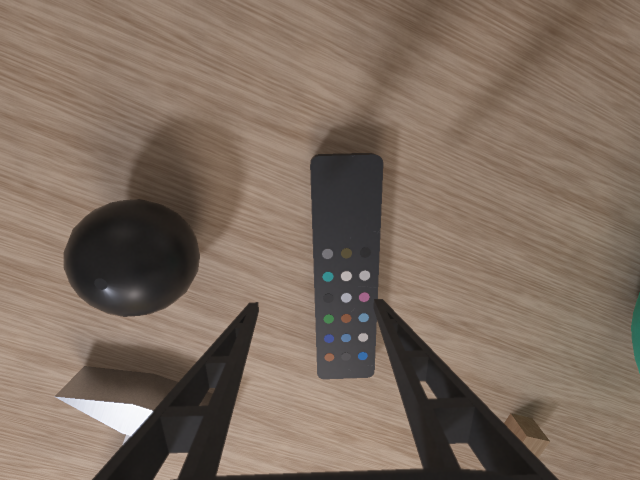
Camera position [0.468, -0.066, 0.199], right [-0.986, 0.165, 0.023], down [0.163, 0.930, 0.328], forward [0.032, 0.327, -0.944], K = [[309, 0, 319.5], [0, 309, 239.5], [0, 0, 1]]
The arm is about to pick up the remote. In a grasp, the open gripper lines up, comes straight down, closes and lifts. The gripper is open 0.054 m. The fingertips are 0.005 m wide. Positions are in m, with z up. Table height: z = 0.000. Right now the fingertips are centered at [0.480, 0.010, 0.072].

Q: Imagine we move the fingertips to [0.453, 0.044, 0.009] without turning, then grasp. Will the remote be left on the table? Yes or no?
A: Yes
